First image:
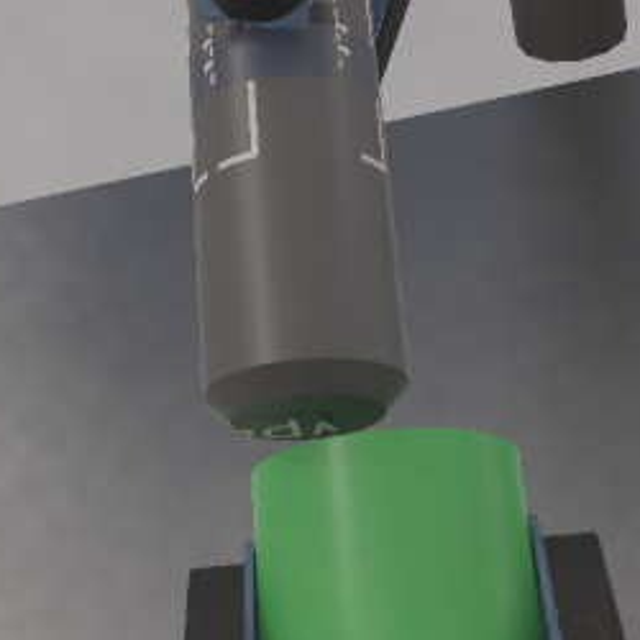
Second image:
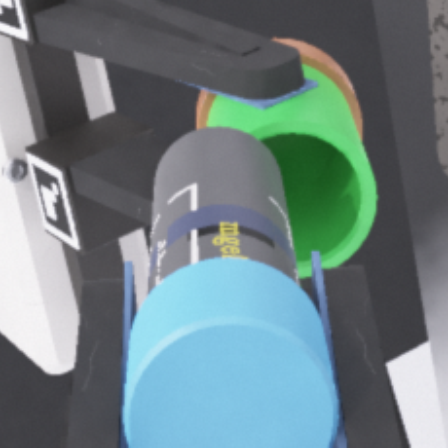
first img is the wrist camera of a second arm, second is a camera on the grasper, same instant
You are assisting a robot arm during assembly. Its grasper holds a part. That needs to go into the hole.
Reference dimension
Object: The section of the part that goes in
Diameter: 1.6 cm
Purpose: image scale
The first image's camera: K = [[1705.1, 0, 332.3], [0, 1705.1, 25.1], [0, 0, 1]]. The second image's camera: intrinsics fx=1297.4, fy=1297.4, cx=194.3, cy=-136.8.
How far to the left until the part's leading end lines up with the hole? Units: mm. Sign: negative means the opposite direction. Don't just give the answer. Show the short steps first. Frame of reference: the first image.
Tip at [308, 417], hole at [385, 467]
Gap along the axis ≈ 2.0 mm
Pushed straight in, it lands at [310, 443]
Its miss has a component of 72.5 px to the left
Scale that way ≈ 12.85 px/mm
Offset = 72.5 / 12.85 = 5.6 mm
=> -5.6
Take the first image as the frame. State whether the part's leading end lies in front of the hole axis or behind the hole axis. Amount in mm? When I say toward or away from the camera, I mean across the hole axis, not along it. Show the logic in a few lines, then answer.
The first image: tip at [308, 417], hole at [385, 467]
The second image: tip at [217, 180], hole at [293, 200]
Let g be the gap along the axis, d the offset away from the first image's camera, and s the offset to the right in the first image
s ≈ -5.6 mm
In the first image it looks 4.2 mm out along the axis: 0.97 g - 0.26 d - 0.01 s = 4.2
In the second image it looks -8.9 mm across the axis (right is positive): 1.0 d + 0.04 s = -8.9
Solving: g = 1.9 mm, d = -8.7 mm
=> in front, 8.7 mm
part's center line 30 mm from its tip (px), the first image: [283, 71]
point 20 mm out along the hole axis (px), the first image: [363, 235]
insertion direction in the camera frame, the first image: [0.08, 0.87, -0.49]
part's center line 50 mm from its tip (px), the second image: [230, 405]
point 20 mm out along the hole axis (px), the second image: [307, 272]
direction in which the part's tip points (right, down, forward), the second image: [0.00, -0.16, 0.99]
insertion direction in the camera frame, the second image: [0.00, -0.16, 0.99]
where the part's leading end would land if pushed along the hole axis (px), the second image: [217, 174]
